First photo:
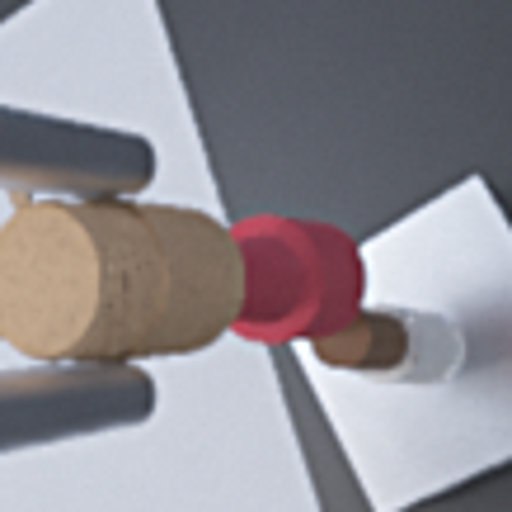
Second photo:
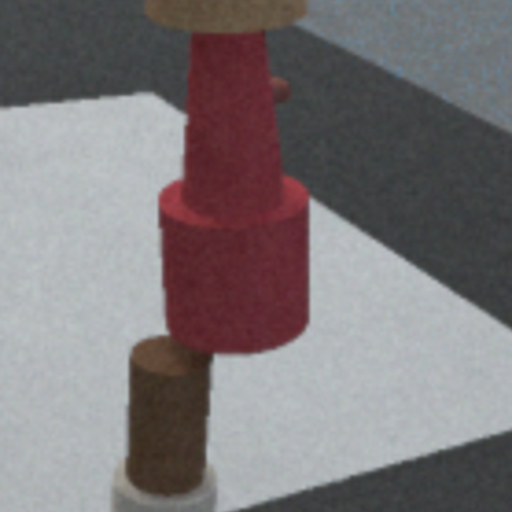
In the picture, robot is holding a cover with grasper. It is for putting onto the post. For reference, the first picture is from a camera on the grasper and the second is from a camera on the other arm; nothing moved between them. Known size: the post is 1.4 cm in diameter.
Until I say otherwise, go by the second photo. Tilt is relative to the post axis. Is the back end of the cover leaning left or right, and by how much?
Left, 6°
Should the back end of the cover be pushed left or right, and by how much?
Right, 6°
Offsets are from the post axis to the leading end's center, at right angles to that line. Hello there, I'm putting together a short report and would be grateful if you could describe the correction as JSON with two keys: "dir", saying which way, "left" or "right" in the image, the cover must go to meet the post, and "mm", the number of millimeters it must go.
{"dir": "left", "mm": 10.8}
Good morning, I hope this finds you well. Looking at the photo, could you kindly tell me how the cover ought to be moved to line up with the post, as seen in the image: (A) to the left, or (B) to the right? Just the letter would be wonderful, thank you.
A
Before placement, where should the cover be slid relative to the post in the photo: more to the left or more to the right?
It should be slid more to the left.
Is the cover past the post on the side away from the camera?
Yes
